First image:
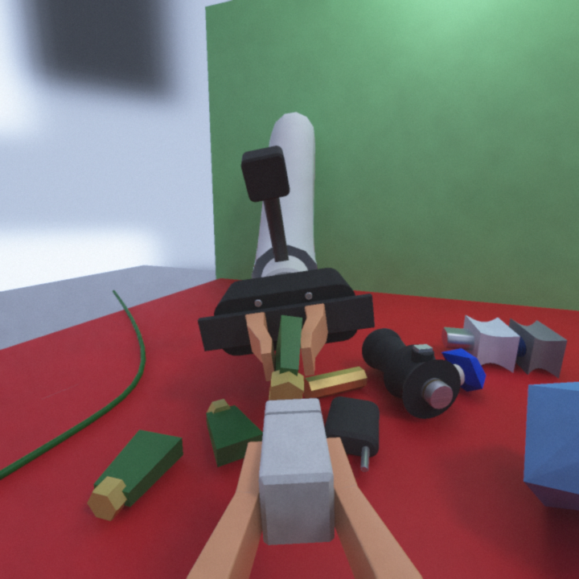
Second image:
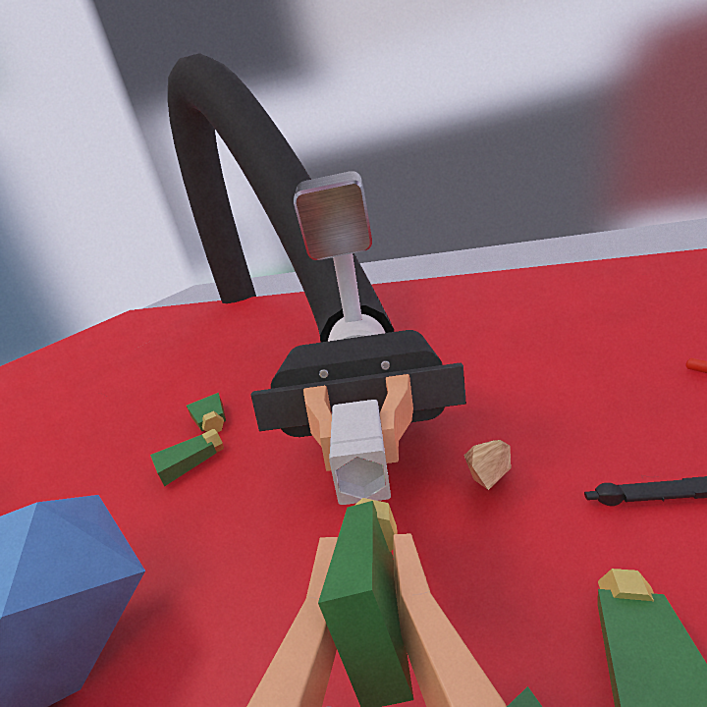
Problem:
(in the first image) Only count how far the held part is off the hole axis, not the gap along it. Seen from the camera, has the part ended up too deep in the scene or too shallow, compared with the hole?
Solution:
Too shallow

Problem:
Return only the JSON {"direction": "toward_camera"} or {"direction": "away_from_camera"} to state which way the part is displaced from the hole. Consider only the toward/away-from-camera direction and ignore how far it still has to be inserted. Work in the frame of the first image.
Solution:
{"direction": "toward_camera"}

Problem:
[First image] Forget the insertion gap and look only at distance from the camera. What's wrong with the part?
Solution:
Too close to the camera.

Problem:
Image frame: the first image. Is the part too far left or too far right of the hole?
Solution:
left

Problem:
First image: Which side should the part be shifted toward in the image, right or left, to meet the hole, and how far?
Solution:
Right, 2.7 mm

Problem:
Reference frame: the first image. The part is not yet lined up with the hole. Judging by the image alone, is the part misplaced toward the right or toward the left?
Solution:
Toward the left

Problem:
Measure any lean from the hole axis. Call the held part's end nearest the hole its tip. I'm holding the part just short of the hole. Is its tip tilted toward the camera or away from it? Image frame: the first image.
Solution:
Away from the camera.

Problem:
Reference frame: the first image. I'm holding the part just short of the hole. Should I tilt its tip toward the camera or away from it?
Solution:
Toward the camera.

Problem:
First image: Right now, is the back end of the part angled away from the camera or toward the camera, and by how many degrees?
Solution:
Toward the camera, 12 degrees

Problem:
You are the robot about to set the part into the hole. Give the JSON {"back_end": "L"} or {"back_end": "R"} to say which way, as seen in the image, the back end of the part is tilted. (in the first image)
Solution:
{"back_end": "R"}

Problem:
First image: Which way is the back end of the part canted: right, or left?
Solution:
It's canted right.

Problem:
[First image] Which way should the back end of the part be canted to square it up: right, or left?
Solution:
It should be canted left.
